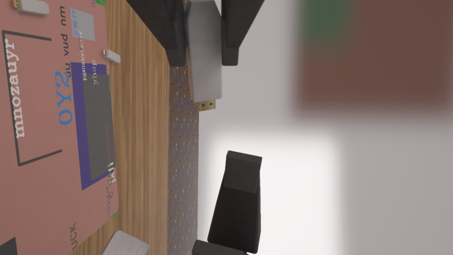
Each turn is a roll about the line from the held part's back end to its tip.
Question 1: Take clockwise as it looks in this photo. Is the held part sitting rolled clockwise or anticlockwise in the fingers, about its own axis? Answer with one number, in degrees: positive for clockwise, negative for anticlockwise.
-15.1
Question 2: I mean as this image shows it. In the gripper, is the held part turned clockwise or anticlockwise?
anticlockwise
